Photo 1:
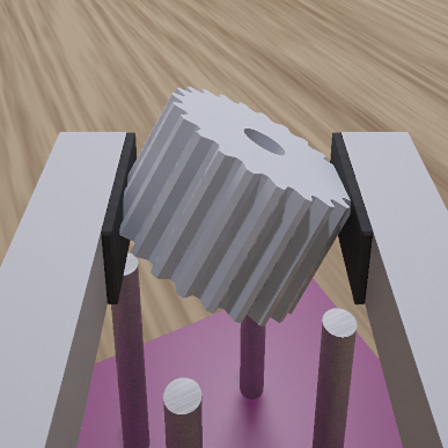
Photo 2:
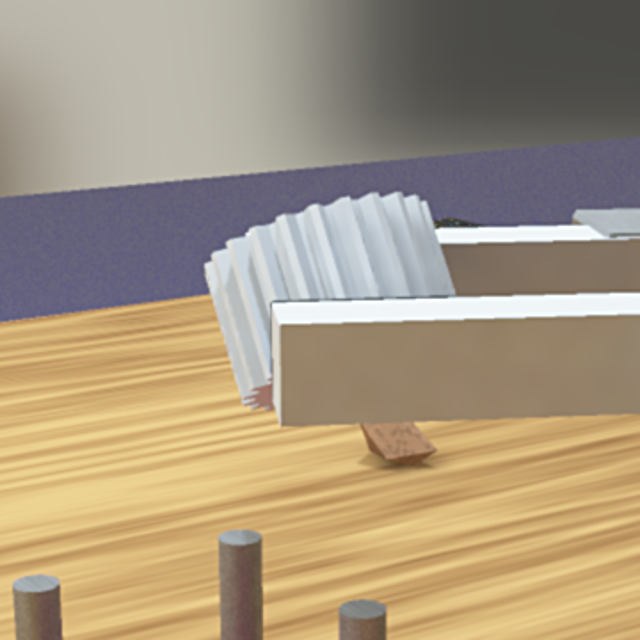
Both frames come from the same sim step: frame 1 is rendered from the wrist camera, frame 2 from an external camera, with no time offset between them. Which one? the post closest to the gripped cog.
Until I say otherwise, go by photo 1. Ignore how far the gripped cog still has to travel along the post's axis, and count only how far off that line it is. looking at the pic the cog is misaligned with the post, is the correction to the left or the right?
to the left
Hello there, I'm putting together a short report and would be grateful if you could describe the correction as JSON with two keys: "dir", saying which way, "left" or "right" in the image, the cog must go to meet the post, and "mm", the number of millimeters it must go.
{"dir": "left", "mm": 4.9}
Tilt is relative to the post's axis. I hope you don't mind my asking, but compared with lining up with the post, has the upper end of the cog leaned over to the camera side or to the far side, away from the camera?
Far side
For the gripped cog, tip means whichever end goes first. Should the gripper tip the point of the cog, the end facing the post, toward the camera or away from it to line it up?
Away from it
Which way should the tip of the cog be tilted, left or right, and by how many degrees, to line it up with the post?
Right, 29 degrees
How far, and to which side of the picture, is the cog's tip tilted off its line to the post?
29° to the left
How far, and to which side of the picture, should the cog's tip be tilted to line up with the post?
29° to the right
